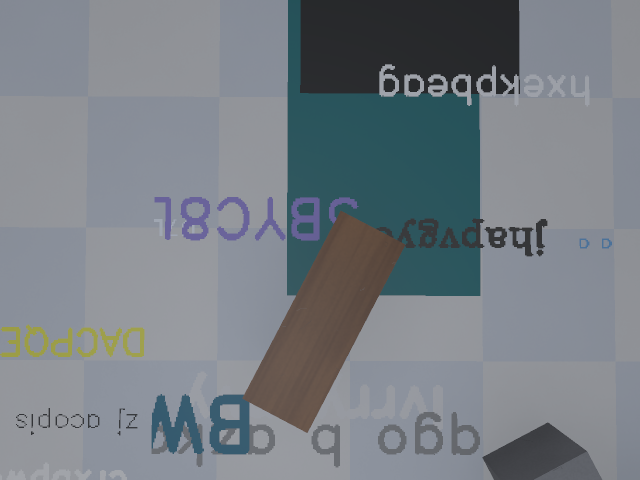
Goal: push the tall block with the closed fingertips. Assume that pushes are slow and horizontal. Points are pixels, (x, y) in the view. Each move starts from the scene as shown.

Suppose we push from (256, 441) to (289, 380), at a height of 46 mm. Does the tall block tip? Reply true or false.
false

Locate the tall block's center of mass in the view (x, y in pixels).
(323, 309)

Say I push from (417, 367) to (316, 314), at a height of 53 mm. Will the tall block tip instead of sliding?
Yes

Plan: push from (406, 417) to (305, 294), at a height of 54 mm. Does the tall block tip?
Yes

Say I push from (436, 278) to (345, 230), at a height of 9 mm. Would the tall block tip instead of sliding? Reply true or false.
false
